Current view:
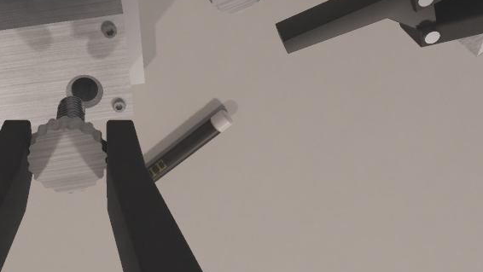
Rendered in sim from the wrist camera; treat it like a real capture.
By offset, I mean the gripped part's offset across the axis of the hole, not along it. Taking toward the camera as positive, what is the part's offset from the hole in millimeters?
3.9 mm

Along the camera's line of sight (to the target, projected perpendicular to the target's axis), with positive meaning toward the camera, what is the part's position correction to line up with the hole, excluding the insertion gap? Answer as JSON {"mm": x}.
{"mm": -3.9}

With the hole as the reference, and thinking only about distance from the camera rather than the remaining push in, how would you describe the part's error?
Closer to the camera than the target

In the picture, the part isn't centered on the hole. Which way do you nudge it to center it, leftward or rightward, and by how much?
Rightward, 4.4 mm

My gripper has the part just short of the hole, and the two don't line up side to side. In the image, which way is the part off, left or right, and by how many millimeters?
Left, 4.4 mm
